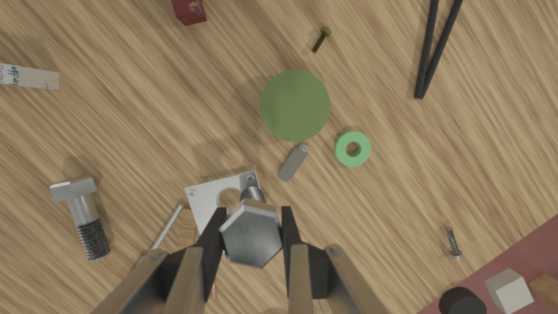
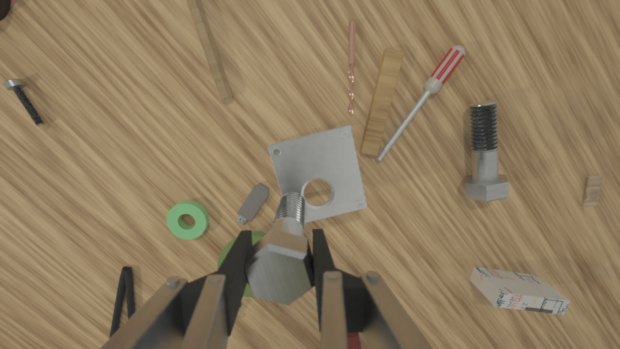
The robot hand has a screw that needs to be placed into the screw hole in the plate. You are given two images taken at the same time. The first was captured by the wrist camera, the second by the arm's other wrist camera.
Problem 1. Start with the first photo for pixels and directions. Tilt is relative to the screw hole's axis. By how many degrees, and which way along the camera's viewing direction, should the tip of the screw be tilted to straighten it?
6° toward the camera
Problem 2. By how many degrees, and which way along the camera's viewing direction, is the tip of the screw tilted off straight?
6° away from the camera
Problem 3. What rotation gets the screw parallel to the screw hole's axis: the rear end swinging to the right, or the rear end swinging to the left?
Left
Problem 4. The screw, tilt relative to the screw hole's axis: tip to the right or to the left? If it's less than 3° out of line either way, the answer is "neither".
neither
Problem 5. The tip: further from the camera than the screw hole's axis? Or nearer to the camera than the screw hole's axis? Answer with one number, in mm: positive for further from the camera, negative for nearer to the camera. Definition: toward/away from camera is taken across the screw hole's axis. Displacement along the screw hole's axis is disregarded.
-10.5
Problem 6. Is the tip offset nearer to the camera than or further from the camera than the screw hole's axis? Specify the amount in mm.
10.5 mm nearer
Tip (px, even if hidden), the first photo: (252, 198)
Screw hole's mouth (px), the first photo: (231, 201)
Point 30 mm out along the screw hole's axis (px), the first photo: (225, 216)
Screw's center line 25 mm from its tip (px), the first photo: (252, 207)
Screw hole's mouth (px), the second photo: (317, 193)
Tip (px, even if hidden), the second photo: (292, 204)
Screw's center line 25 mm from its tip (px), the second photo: (289, 221)
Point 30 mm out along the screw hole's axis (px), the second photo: (320, 209)
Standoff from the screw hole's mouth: 7.0 mm
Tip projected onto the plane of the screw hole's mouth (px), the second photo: (293, 200)
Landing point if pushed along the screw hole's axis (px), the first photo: (252, 195)
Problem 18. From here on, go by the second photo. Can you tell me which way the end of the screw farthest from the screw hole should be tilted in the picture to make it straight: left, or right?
Right
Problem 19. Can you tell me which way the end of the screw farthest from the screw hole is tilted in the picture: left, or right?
Left
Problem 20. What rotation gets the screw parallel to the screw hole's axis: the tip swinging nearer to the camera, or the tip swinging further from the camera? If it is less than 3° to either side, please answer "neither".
Further
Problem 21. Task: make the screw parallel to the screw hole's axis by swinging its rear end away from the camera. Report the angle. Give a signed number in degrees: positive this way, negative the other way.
-4
